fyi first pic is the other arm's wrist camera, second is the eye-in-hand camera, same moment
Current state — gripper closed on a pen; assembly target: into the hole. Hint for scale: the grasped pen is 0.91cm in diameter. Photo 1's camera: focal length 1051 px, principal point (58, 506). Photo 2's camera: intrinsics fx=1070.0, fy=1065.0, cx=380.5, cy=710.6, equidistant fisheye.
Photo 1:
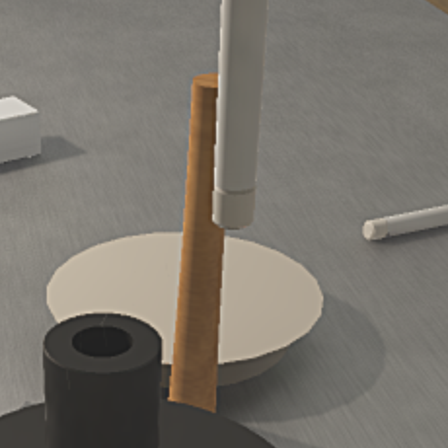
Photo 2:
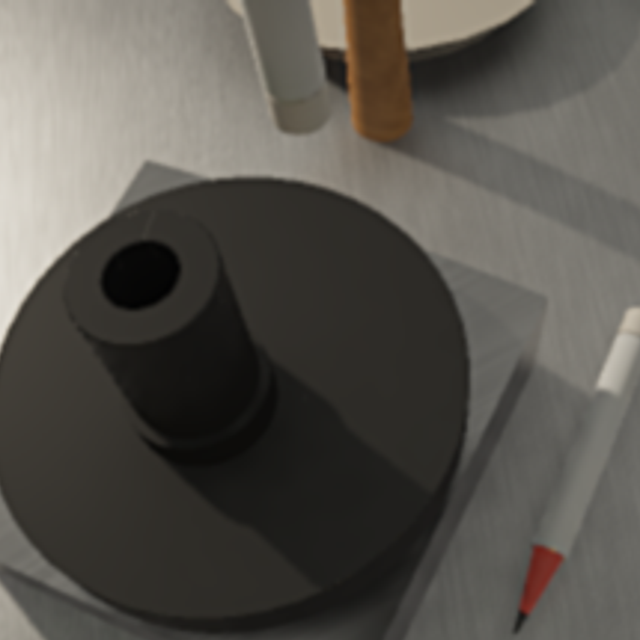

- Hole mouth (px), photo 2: (140, 274)
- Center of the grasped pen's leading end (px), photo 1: (233, 223)
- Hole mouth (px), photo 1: (102, 341)
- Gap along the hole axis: 22 mm
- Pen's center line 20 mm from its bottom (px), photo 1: (237, 133)
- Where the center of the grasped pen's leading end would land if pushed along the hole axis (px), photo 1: (225, 309)
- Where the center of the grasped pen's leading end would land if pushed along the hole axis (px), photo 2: (317, 195)
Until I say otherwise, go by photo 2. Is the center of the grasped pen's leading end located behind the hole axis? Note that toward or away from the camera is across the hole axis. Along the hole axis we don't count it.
Yes
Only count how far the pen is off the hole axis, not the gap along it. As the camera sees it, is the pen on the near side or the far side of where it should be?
the far side
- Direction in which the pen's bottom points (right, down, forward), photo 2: [0.08, 0.14, 0.99]
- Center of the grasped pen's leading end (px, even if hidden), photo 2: (302, 117)
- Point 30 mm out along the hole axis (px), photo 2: (87, 173)
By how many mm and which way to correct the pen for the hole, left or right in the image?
32 mm left
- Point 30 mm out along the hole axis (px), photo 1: (102, 215)
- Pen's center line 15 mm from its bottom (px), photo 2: (287, 52)
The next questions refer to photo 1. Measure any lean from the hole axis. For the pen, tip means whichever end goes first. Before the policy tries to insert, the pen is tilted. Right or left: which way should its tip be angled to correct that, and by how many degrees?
Left, 2 degrees
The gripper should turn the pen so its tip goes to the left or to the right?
So the tip goes to the left.
